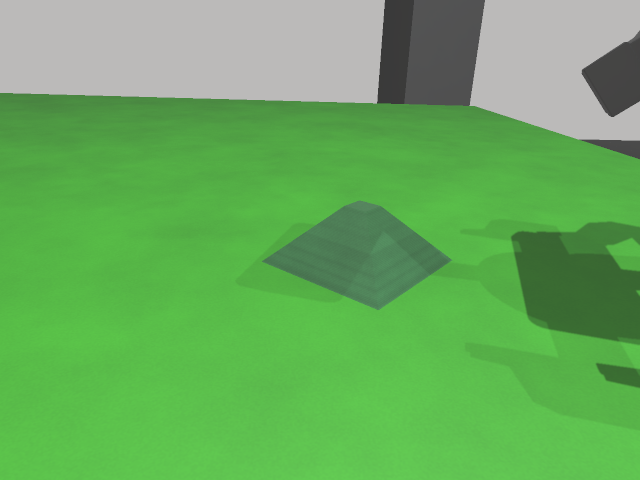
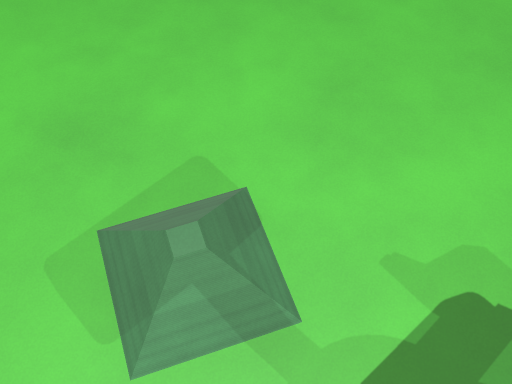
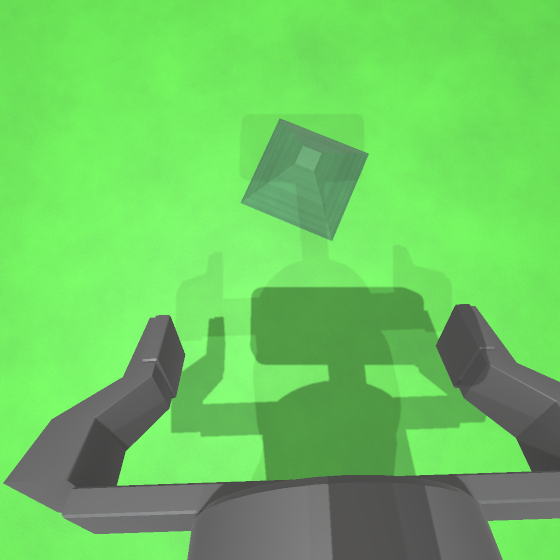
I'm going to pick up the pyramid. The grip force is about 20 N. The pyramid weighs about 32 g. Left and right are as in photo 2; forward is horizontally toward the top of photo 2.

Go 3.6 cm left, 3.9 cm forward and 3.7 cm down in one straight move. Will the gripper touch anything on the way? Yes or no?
No
